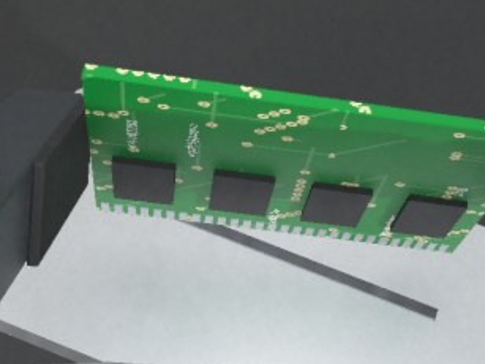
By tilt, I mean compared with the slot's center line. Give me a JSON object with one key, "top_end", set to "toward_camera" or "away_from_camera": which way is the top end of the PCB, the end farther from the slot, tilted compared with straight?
{"top_end": "toward_camera"}
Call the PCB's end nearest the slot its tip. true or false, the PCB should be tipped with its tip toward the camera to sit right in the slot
true
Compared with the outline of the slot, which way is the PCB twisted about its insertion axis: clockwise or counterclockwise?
It's twisted counterclockwise.
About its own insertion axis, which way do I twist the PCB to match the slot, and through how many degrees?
Clockwise, through 16 degrees.
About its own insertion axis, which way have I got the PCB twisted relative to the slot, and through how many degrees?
Counterclockwise, through 16 degrees.
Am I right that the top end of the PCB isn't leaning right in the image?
No
